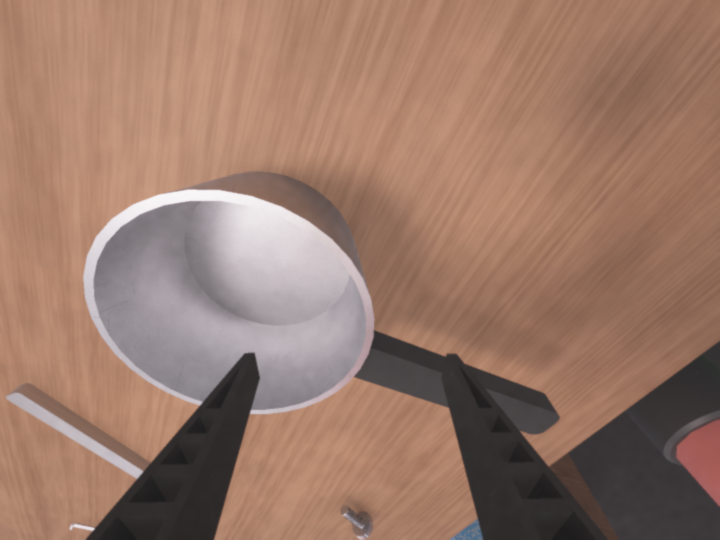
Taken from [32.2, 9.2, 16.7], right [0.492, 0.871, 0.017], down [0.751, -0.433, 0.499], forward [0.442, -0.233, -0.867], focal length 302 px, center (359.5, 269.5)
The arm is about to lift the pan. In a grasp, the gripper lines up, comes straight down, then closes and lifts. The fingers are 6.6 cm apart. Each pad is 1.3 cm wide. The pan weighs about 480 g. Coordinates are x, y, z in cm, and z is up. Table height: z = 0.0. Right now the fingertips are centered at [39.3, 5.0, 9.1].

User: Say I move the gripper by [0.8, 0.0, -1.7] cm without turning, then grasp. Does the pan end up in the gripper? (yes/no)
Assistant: no

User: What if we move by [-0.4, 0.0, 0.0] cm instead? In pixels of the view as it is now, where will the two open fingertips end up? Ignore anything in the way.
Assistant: [250, 359] and [439, 359]

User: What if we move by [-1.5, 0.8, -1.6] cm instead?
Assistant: [259, 299] and [437, 301]

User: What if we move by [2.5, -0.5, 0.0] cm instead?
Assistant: [289, 409] and [456, 409]

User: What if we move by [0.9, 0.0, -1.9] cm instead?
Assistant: [284, 343] and [439, 343]
